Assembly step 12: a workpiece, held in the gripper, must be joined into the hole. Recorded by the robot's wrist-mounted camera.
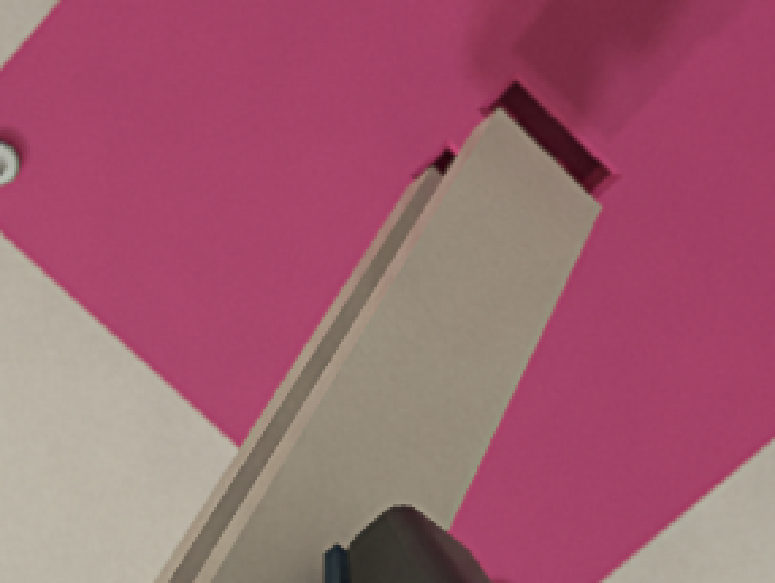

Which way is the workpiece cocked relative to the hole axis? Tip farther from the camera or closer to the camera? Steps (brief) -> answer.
Tip at (502, 196)
30 mm back along its center line: (384, 407)
If it were straight, that would be at (489, 324)
The difference has a component of 102.2 px farther from the camera
At about 13.42 px/mm, that's 102.2 / 13.42 = 7.6 mm
Its rear end leans asin(7.6 / 30) = 15° that way, so its tip points closer to the camera
Answer: closer
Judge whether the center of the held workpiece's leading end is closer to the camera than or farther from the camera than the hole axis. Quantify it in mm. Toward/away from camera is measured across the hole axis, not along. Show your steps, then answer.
Tip at (502, 196), hole at (515, 175)
Gap along the axis ≈ 11.4 mm
Pushed straight in, it lands at (506, 160)
Its miss has a component of 14.2 px closer to the camera
Scale that way ≈ 10.93 px/mm
Offset = 14.2 / 10.93 = 1.3 mm
Answer: closer, 1.3 mm
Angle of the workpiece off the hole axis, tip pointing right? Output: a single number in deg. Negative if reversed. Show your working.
Tip at (502, 196)
30 mm back along its center line: (384, 407)
If it were straight, that would be at (489, 324)
The difference has a component of 98.5 px left
At about 14.53 px/mm, that's 98.5 / 14.53 = 6.8 mm
Its rear end leans asin(6.8 / 30) = 13° that way, so its tip points right
Answer: 13
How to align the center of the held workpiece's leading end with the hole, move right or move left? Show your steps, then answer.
Tip at (502, 196), hole at (515, 175)
Gap along the axis ≈ 11.4 mm
Pushed straight in, it lands at (506, 160)
Its miss has a component of 10.5 px left
Scale that way ≈ 11.38 px/mm
Offset = 10.5 / 11.38 = 0.9 mm
Answer: right
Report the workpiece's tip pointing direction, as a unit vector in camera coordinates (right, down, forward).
[0.37, -0.55, 0.75]
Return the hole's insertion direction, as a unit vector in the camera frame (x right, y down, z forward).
[0.15, -0.35, 0.92]
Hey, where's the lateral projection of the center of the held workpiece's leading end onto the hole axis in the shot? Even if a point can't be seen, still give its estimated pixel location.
(512, 212)
